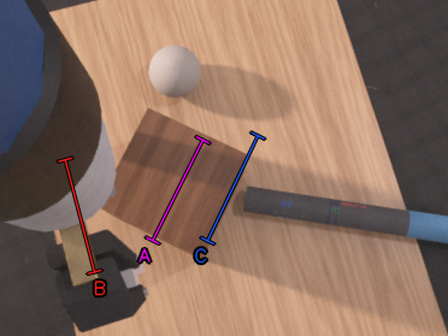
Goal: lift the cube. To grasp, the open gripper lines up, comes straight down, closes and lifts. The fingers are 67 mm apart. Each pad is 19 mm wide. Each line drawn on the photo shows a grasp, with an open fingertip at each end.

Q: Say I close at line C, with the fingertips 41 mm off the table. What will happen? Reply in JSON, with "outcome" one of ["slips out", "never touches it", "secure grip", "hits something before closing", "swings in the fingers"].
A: {"outcome": "hits something before closing"}
